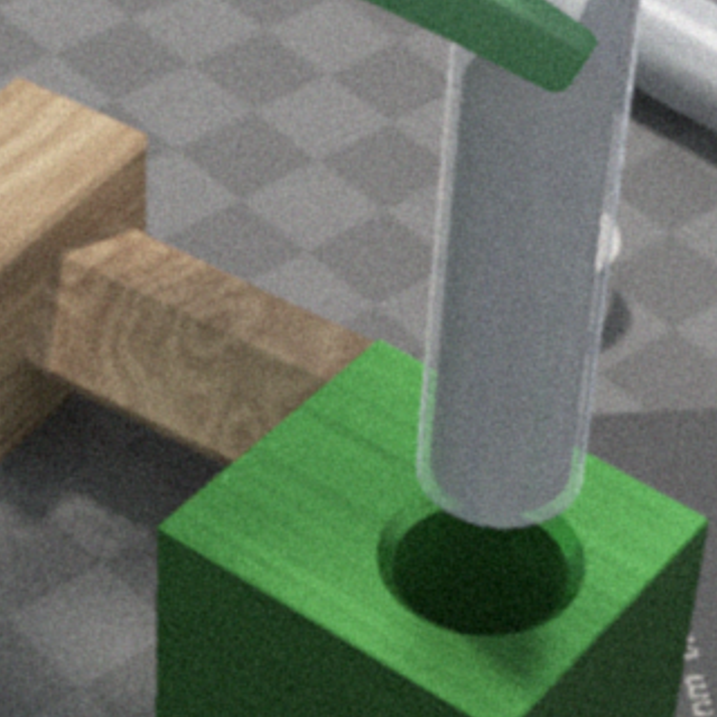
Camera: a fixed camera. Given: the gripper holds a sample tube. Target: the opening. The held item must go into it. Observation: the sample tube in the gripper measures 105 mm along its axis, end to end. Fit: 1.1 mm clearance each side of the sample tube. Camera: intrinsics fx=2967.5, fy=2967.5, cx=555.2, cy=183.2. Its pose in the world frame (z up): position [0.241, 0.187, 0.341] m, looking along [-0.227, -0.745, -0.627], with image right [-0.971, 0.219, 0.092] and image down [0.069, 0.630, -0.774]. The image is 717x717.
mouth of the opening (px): [481, 558]
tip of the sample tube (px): [498, 476]
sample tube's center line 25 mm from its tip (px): [515, 316]
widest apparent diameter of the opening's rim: 178 px
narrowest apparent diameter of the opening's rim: 129 px
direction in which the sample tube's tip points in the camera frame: [-0.09, 0.81, 0.57]
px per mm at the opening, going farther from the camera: 5.8
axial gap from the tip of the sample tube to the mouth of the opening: 15 mm
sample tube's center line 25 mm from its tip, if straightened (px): [515, 326]
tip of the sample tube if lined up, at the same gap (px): [490, 475]
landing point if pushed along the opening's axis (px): [489, 559]

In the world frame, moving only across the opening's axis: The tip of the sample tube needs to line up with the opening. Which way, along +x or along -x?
+x

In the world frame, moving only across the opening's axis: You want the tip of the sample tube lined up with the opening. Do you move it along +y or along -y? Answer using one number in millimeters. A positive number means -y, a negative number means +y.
0

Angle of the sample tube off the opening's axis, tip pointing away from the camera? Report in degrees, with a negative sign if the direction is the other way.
-3.8

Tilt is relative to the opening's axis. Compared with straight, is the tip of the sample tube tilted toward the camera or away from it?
The tip is tilted 3.8° toward the camera.

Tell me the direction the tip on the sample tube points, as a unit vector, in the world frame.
[0.01, 0.07, -1.00]

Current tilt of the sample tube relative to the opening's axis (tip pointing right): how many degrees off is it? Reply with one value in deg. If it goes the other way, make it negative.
0.3

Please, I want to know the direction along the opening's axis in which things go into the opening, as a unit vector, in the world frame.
[0.00, 0.00, -1.00]
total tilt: 3.9°
